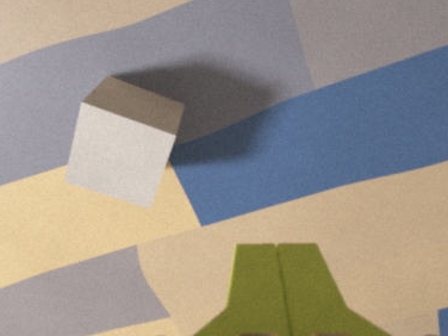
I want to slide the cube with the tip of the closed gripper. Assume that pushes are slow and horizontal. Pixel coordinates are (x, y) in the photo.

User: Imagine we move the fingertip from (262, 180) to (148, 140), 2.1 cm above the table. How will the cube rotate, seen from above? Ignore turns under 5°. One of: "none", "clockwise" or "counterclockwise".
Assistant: counterclockwise
